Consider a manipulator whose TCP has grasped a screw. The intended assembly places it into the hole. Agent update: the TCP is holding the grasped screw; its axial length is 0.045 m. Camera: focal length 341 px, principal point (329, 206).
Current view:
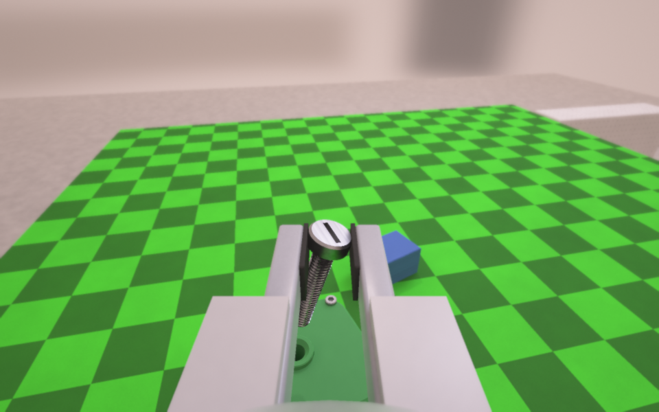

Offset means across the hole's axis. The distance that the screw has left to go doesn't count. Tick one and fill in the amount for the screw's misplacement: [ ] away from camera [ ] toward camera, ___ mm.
Toward camera, 3.8 mm

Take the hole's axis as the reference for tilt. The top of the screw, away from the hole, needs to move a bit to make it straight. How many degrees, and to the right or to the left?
16° to the left

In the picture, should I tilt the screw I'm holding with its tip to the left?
No

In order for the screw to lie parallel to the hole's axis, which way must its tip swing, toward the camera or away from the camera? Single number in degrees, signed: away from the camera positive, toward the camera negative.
-4

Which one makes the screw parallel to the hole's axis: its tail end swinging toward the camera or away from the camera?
Away
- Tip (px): (299, 319)
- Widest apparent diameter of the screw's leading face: 19 px
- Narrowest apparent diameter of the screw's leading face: 15 px
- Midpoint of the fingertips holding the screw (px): (329, 238)
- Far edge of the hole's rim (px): (294, 341)
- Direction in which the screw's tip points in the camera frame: [-0.28, 0.81, 0.52]
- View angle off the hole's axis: 36°

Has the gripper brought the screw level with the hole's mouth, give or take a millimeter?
No
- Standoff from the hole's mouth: 23.7 mm
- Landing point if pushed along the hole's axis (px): (302, 356)
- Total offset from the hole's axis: 4.7 mm
